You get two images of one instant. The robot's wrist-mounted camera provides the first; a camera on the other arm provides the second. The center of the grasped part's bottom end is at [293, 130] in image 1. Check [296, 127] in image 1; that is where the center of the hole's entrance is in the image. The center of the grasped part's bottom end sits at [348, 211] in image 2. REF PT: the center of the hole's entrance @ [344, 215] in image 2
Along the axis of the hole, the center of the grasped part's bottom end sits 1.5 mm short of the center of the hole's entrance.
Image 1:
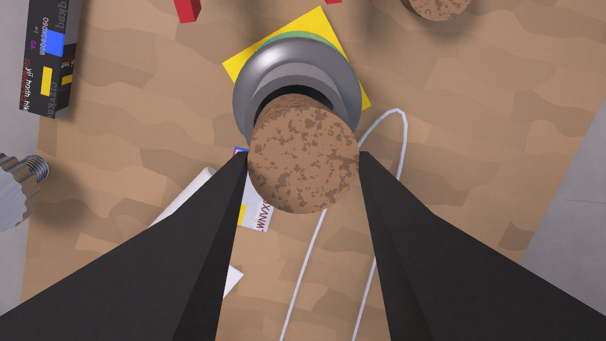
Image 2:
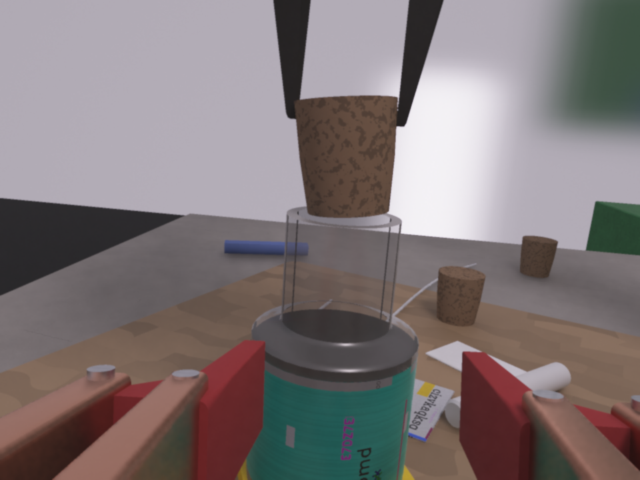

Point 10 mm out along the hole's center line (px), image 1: [296, 135]
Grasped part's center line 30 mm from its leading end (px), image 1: [302, 158]
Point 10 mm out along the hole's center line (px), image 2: [346, 184]
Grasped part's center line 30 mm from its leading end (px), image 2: [346, 113]
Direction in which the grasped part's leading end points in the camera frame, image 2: [0.03, 0.98, 0.21]
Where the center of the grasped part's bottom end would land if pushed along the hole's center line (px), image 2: [347, 215]
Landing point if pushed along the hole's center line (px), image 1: [293, 129]

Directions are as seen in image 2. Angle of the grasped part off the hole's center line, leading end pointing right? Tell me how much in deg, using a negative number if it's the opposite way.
6

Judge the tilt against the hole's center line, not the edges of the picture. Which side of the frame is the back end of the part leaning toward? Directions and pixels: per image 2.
Left

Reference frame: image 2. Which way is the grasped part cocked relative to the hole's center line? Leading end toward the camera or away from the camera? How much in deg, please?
Toward, 1°
